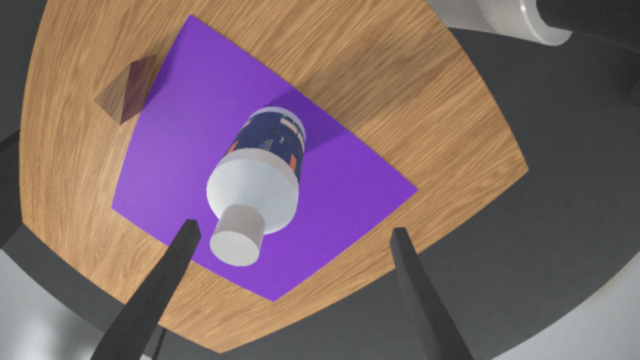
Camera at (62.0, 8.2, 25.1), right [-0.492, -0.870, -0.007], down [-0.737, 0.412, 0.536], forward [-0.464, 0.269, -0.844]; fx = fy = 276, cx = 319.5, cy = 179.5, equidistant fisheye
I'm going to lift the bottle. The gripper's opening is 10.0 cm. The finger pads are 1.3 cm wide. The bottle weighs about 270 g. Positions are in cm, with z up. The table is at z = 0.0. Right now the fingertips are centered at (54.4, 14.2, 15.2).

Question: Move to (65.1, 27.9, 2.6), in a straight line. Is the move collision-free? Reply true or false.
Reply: false

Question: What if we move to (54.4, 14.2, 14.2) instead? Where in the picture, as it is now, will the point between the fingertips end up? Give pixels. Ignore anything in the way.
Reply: (294, 221)

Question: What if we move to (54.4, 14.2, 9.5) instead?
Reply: (300, 175)

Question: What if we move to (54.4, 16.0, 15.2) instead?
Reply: (264, 246)

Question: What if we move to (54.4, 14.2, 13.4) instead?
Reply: (295, 212)
